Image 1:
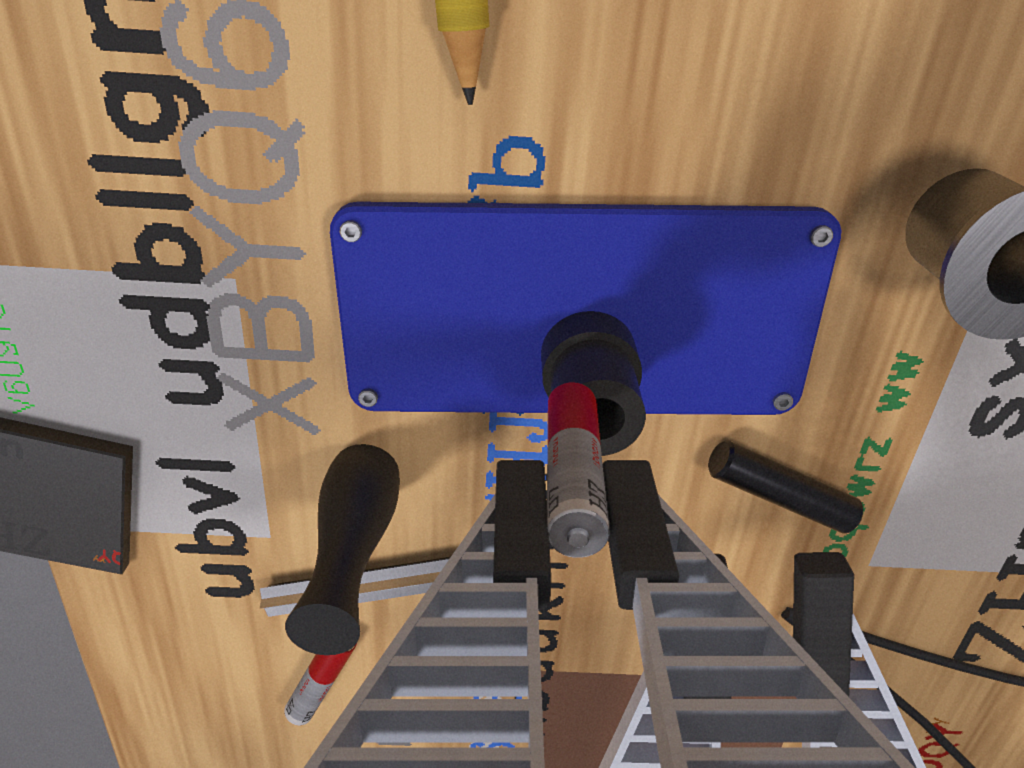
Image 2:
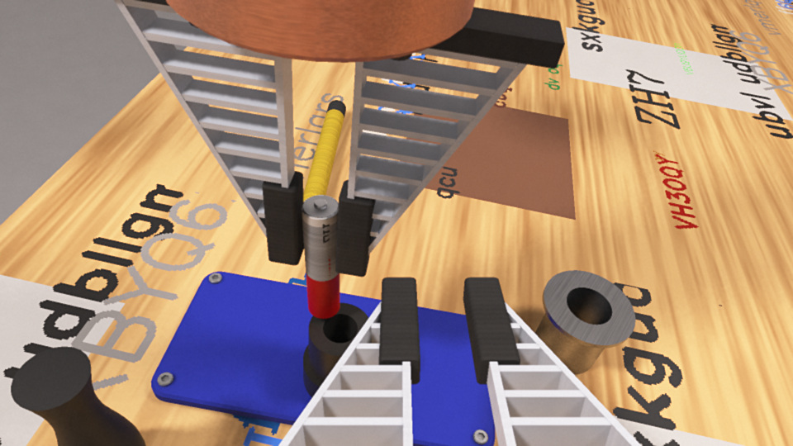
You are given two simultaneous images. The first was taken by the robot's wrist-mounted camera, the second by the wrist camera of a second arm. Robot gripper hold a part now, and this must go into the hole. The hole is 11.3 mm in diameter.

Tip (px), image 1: [571, 402]
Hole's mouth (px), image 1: [599, 419]
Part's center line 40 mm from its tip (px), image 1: [577, 520]
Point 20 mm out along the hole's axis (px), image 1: [609, 474]
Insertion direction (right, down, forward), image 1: [0.00, -0.51, 0.86]
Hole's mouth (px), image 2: [340, 328]
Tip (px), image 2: [324, 306]
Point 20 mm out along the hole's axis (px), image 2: [342, 290]
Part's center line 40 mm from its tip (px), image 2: [320, 216]
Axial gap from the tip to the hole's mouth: 2 mm
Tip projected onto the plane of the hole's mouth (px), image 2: [324, 310]
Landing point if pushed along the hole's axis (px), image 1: [571, 397]

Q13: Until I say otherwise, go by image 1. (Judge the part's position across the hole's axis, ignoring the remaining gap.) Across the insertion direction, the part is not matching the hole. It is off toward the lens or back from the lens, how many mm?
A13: Toward the lens, 7 mm.

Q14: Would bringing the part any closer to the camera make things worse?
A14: Yes

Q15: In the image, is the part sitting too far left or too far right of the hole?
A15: Left

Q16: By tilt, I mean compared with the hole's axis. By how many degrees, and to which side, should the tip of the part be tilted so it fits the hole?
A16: 2° to the left

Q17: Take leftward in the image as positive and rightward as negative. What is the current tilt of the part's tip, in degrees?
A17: -2°

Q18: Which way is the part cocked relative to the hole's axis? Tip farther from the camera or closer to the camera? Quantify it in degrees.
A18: Farther, 3°

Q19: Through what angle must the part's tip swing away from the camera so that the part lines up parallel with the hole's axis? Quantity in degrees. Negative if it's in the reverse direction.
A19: -3
